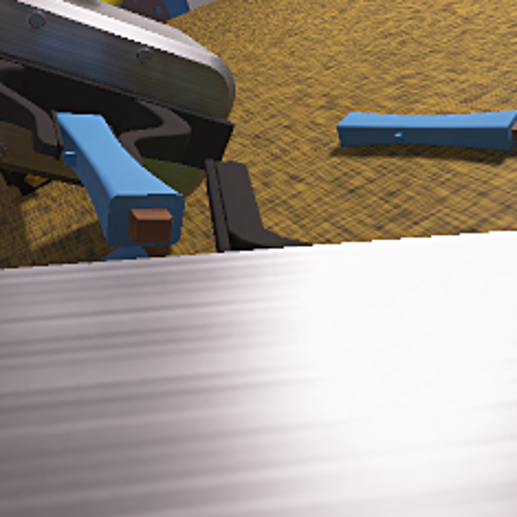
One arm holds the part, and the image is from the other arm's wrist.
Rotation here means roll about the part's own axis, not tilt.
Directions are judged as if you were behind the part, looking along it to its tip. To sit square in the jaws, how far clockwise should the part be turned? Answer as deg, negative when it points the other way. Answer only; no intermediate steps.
-12

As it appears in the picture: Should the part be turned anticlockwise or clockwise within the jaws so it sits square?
Clockwise
